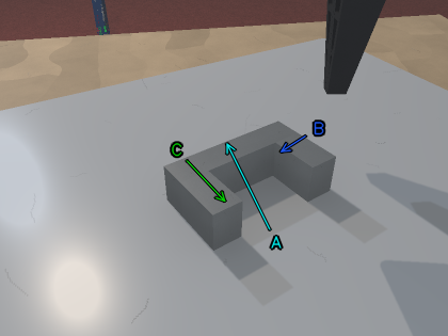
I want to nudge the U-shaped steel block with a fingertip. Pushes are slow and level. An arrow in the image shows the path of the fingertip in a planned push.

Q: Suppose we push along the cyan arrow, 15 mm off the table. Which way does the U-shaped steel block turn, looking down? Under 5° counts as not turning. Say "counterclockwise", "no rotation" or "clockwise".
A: clockwise
